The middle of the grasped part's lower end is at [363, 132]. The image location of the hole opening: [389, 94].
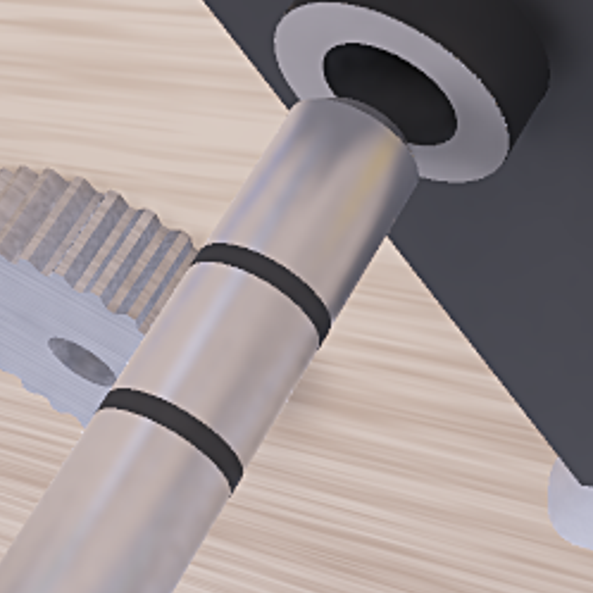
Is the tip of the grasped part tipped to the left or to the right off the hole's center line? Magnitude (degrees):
0°
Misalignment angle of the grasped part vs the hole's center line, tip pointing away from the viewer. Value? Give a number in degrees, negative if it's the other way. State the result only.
1
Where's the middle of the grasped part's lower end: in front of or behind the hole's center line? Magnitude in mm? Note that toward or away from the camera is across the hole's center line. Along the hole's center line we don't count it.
0.6 mm behind
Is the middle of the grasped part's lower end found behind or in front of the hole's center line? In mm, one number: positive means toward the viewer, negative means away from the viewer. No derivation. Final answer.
-0.6
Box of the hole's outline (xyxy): [322, 42, 457, 145]
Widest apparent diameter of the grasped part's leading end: 102 px
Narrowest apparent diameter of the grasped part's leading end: 50 px
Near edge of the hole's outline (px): [410, 61]
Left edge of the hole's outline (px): [325, 54]
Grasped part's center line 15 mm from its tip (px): [192, 406]
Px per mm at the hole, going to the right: 23.0
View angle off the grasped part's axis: 60°
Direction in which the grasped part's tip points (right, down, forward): [0.49, -0.77, 0.41]
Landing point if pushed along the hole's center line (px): [383, 99]
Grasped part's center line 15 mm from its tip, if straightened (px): [188, 407]
